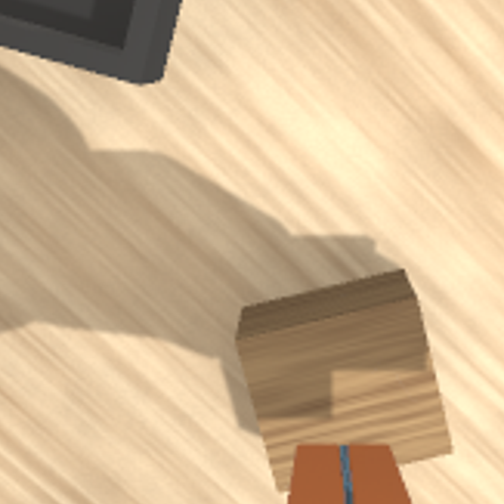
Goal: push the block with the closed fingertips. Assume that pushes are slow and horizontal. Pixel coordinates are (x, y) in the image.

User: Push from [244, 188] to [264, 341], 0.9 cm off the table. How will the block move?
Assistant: It slides, and turns counterclockwise by about 20° (seen from above).

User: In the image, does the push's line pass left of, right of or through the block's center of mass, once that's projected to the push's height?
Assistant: Left of it
